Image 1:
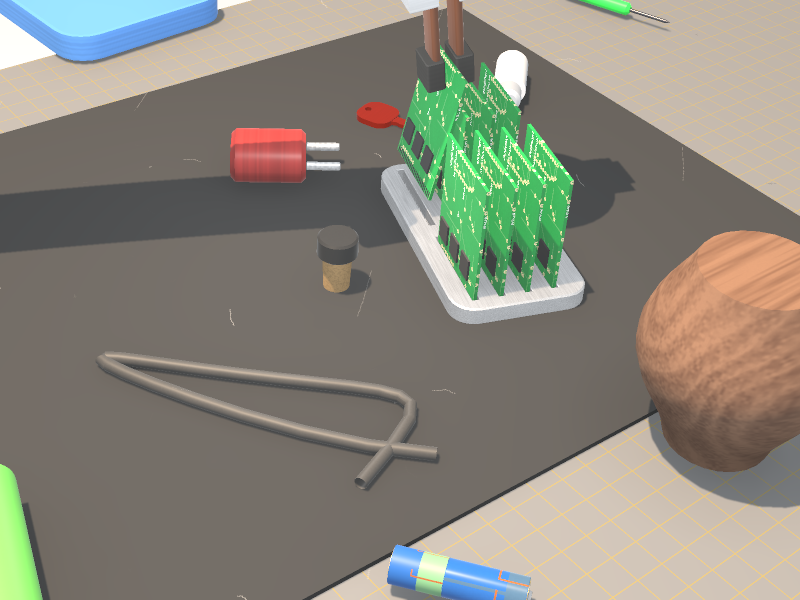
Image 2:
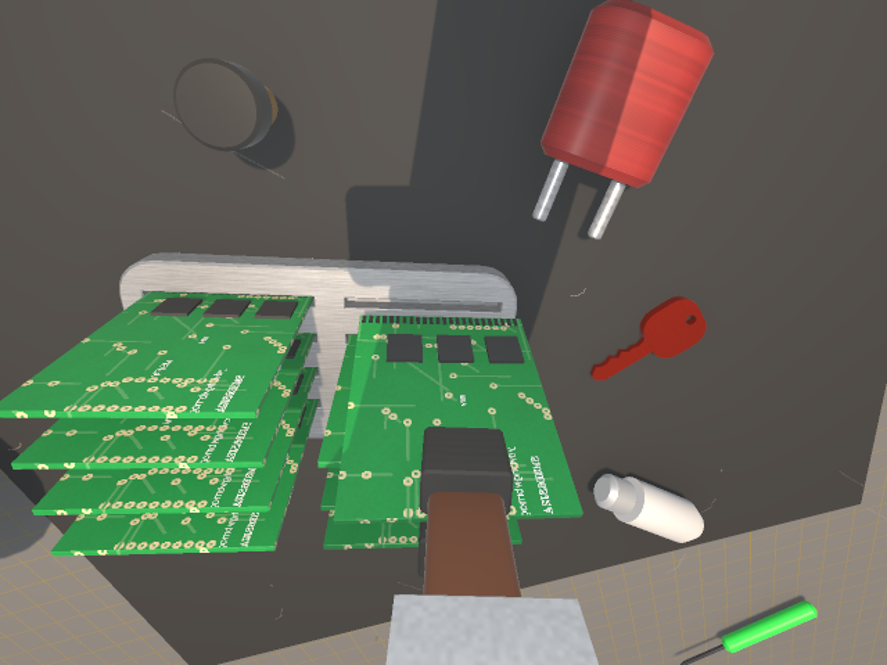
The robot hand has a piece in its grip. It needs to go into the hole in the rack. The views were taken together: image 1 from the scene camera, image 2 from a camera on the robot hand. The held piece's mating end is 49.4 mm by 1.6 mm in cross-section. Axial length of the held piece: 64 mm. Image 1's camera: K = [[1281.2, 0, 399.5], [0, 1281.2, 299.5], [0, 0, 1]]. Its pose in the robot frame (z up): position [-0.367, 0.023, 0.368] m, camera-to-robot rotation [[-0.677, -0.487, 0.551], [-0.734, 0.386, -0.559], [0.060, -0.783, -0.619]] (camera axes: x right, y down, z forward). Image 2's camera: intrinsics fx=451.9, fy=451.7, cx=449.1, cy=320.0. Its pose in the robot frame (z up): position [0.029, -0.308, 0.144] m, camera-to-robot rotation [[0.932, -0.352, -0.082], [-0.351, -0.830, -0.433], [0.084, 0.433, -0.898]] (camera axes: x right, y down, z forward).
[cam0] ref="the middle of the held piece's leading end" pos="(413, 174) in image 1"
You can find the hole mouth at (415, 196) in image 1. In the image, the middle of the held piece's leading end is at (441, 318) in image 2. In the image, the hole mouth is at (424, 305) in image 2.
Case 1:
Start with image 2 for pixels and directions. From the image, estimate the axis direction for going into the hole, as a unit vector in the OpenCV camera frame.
[-0.08, -0.43, 0.90]
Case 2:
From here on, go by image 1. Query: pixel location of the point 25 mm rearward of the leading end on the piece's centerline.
(427, 131)
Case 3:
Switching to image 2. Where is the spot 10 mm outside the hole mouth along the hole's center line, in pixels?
(425, 318)
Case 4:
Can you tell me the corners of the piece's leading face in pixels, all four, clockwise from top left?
(361, 314), (518, 318), (517, 322), (362, 318)
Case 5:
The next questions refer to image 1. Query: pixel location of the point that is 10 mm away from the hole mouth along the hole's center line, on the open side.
(417, 179)
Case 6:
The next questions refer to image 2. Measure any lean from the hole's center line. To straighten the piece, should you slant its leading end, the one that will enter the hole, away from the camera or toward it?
away
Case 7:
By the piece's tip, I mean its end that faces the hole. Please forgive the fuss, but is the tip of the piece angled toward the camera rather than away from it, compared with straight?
Yes
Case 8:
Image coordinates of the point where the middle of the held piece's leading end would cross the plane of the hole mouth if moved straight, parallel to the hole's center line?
(439, 305)
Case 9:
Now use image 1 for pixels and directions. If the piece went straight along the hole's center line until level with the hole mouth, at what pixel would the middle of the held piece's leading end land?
(412, 191)
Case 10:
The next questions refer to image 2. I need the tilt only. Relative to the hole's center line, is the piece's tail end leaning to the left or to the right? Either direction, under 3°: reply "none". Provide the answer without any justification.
none
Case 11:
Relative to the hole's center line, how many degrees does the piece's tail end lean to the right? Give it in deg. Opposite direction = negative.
-1
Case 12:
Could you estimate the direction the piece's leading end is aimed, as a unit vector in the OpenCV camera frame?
[-0.08, -0.62, 0.78]
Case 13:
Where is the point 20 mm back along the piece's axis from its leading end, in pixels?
(446, 363)
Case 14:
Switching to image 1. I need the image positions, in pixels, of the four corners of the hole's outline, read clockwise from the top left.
(397, 169), (403, 169), (435, 224), (429, 225)
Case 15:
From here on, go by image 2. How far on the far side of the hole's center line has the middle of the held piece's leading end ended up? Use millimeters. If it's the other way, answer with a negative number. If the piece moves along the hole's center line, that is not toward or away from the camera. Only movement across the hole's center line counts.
1
